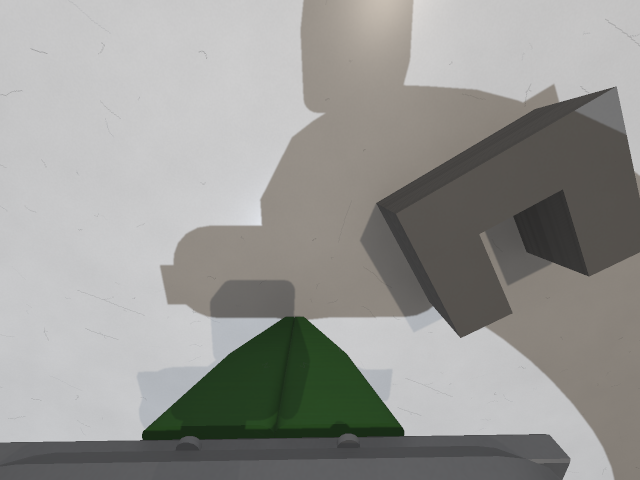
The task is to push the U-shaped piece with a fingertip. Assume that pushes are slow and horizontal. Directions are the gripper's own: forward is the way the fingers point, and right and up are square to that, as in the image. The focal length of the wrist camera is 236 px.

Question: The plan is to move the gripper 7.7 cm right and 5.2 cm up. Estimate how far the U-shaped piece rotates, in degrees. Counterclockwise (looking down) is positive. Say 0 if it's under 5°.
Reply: 0

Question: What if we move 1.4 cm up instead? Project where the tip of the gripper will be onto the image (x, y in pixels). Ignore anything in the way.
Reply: [294, 298]

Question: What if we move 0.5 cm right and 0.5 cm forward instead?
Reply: [306, 318]

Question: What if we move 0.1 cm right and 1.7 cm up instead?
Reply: [297, 292]

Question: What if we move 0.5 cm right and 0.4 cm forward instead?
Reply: [304, 319]

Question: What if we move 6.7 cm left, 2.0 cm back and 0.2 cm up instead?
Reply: [120, 353]

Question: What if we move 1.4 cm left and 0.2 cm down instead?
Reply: [265, 328]
